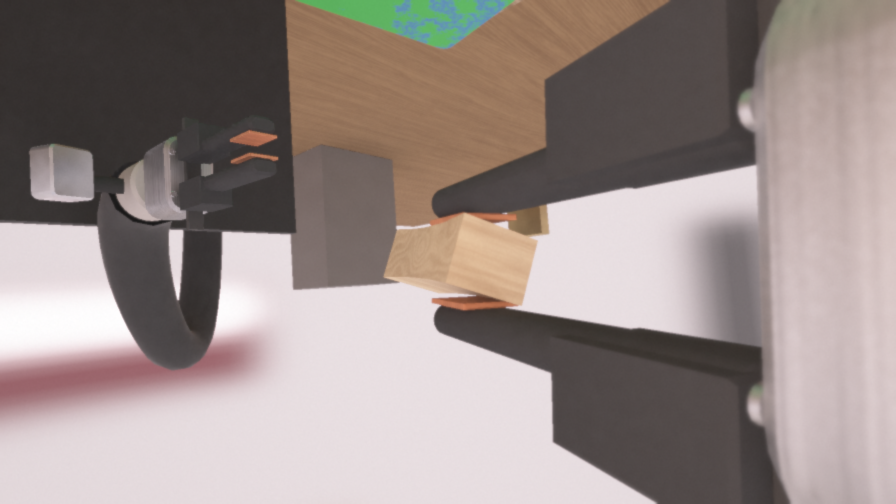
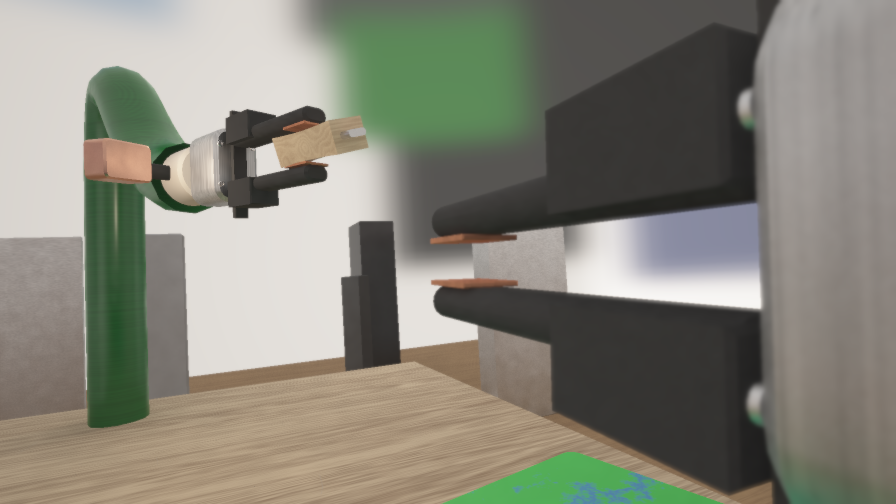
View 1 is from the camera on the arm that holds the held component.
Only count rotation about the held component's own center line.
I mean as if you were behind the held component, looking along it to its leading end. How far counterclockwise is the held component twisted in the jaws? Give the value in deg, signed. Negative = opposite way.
-18
